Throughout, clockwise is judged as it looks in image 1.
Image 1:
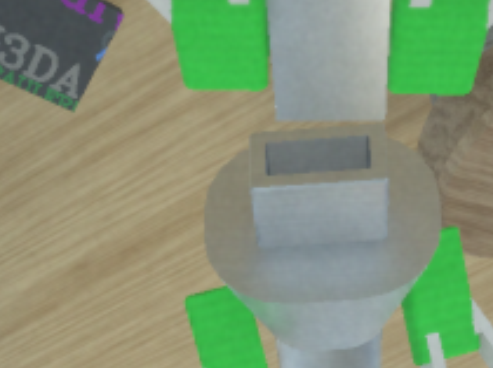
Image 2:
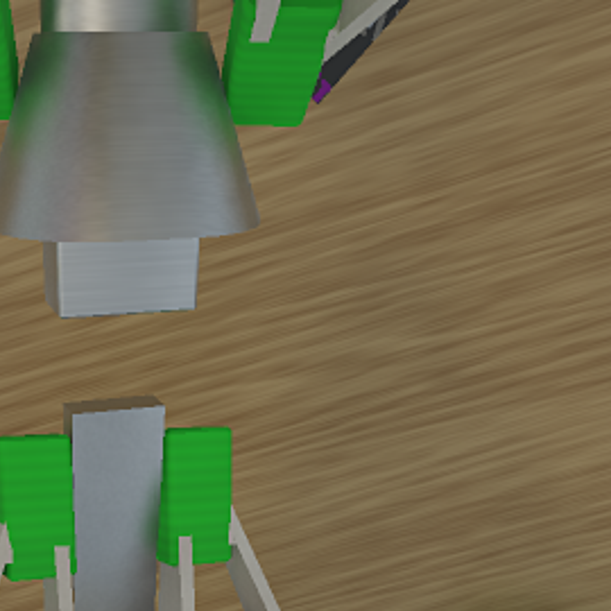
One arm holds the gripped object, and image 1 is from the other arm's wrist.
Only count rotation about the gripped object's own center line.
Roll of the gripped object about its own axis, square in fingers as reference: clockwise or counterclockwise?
Clockwise
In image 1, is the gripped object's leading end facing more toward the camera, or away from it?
Toward
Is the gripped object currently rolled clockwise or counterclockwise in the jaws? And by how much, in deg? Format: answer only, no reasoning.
Clockwise, 15 degrees
